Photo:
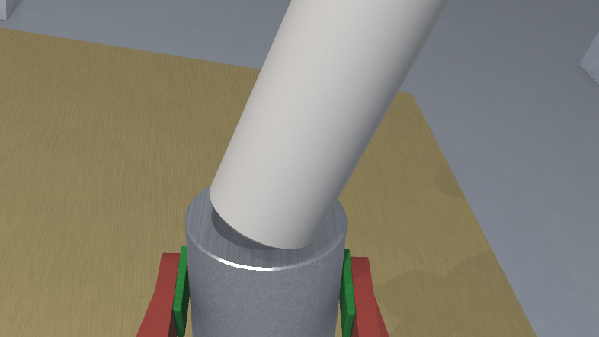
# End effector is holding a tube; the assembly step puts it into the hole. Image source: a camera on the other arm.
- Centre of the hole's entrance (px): (266, 215)
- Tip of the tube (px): (262, 213)
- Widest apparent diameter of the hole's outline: 109 px
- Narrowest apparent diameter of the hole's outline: 65 px
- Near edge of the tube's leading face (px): (262, 244)
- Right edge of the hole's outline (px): (320, 216)
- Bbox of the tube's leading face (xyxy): [213, 181, 310, 248]
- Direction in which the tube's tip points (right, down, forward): [-0.38, 0.78, 0.49]
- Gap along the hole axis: 6.9 mm
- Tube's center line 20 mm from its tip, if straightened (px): (264, 118)
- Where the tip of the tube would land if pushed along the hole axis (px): (262, 242)
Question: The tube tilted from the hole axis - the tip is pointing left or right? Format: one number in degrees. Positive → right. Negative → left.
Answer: -21
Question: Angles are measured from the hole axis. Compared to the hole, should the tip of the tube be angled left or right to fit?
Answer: Right.
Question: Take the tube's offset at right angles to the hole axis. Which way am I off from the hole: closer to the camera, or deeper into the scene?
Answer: Closer to the camera.
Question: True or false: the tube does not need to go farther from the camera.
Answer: False
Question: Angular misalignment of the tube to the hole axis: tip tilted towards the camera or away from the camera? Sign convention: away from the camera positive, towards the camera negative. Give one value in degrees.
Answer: -2
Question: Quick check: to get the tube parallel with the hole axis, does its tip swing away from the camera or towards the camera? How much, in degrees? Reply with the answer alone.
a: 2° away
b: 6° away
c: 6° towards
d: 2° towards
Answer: a
